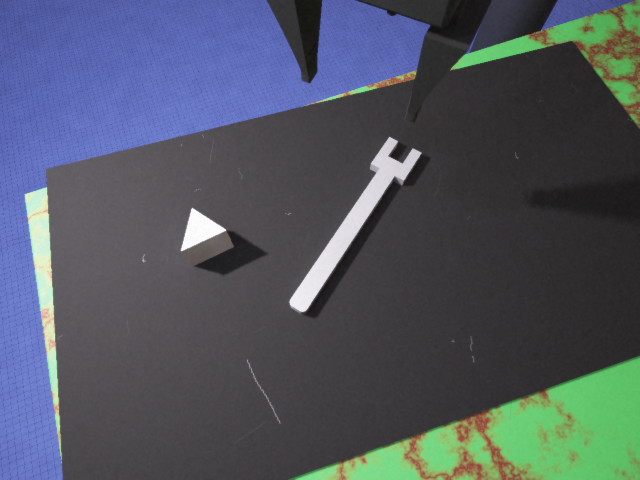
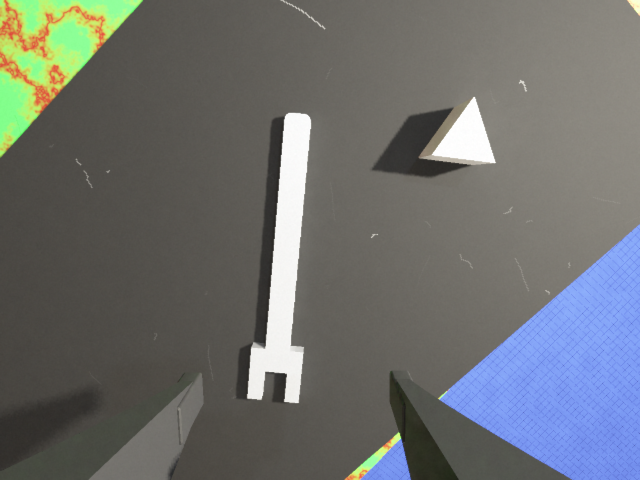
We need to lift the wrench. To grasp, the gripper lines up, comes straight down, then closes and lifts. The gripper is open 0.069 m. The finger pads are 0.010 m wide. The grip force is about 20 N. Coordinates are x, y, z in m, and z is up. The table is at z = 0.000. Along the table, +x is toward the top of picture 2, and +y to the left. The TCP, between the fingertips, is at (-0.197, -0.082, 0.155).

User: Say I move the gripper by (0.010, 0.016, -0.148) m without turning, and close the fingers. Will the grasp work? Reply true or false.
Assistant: true

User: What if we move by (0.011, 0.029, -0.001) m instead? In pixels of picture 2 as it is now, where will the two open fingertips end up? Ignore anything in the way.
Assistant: (123, 359) and (310, 357)

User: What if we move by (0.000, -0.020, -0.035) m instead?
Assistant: (269, 349) and (421, 347)
